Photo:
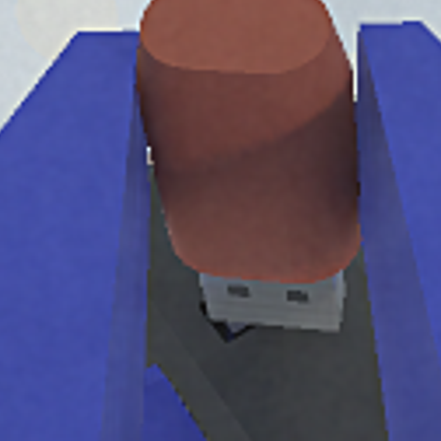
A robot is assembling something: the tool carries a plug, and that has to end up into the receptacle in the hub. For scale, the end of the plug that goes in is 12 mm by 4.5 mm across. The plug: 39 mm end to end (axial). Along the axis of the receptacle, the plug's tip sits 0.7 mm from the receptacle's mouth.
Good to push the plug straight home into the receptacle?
No. Tilt the plug's rear end 4.7° right and 3.1° towards the camera, pivoting on its leading end. Turn it 42.9° counterclockwise, as seen from its rear end. Move the plug 0.9 mm left and 1.9 mm away from the camera. Then guide it straight in.
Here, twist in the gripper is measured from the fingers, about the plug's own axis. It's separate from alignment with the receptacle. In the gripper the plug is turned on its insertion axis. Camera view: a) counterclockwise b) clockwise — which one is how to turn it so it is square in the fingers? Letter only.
a
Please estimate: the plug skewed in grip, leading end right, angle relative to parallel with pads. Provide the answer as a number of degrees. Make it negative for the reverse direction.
4.8
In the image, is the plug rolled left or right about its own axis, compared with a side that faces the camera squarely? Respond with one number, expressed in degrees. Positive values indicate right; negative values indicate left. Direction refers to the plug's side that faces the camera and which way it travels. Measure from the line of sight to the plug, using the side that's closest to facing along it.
-16.0
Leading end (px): [277, 305]
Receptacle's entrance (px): [267, 290]
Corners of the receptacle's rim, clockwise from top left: [196, 304], [307, 239], [337, 276], [226, 344]
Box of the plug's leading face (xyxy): [208, 278, 345, 333]
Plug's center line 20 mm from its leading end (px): [257, 177]
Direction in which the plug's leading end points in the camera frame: [0.10, 0.61, 0.78]
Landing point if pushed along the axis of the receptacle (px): [277, 309]
